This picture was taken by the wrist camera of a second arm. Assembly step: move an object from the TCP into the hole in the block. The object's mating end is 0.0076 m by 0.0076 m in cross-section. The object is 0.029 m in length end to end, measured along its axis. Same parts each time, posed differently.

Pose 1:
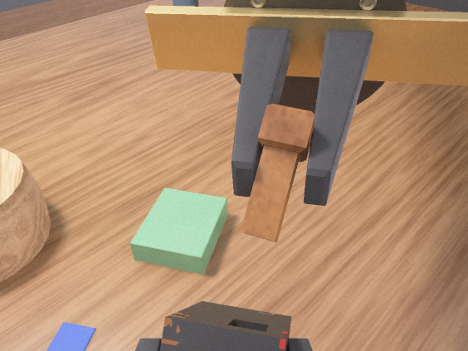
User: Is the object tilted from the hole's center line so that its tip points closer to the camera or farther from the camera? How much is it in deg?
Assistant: farther, 0.6 deg
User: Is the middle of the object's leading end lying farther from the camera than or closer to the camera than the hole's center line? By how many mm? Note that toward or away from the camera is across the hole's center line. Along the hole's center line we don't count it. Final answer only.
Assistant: farther, 1.4 mm
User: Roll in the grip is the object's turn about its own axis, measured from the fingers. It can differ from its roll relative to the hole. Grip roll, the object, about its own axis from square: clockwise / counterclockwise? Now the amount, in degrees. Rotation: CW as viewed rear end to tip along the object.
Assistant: 0.0 deg
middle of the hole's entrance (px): (248, 325)

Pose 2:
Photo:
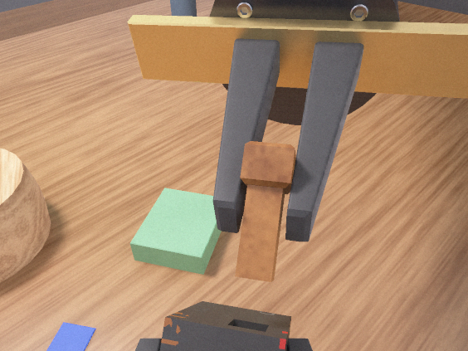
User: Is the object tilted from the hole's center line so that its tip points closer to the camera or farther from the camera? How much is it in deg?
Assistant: 0.0 deg
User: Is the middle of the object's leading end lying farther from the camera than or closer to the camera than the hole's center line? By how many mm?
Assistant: 0.0 mm
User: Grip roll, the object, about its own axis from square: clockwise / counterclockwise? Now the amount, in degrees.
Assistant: 0.0 deg
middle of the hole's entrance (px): (248, 325)

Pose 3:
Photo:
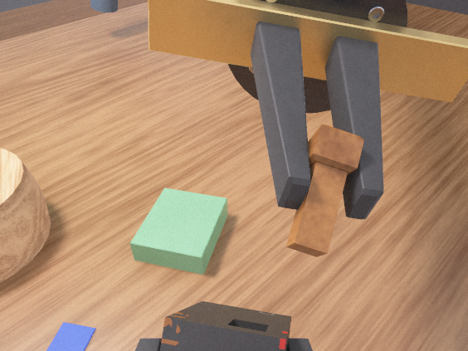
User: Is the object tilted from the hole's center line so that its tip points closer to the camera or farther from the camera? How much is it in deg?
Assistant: closer, 10.0 deg
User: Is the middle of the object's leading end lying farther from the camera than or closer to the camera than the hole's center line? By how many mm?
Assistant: farther, 4.7 mm
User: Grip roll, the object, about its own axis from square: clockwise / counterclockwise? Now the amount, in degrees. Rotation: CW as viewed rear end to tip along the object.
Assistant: counterclockwise, 0.7 deg
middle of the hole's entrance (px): (248, 325)

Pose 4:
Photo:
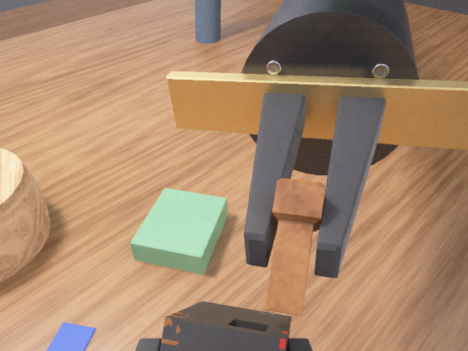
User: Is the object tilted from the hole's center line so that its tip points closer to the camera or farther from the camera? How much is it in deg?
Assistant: closer, 8.6 deg
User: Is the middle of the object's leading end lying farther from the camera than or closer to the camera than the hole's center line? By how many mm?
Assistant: farther, 1.7 mm
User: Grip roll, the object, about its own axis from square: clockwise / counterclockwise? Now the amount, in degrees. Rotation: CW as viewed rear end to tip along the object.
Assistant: counterclockwise, 2.0 deg
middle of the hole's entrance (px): (248, 325)

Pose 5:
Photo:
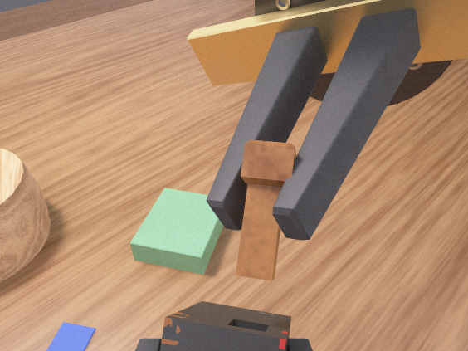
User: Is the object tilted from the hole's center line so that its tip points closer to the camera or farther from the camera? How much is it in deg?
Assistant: farther, 0.2 deg
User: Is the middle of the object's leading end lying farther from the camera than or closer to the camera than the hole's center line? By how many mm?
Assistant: 0.0 mm
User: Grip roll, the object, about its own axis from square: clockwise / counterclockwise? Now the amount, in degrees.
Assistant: counterclockwise, 24.4 deg
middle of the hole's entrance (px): (248, 325)
